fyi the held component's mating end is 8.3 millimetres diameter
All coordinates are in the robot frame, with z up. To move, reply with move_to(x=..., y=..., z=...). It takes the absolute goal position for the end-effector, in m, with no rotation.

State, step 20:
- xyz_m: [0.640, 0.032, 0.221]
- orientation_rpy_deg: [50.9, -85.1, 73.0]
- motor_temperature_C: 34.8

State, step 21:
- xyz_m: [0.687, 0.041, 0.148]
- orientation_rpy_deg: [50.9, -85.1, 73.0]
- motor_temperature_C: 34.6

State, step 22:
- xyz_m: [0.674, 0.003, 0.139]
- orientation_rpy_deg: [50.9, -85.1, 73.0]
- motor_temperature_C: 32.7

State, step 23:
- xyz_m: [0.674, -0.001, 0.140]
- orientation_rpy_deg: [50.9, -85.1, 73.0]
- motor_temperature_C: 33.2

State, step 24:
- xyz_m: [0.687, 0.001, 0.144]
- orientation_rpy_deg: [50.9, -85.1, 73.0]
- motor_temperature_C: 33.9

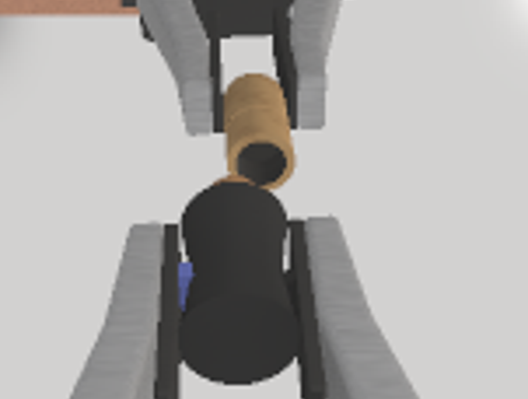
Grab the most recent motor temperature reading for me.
33.9 C
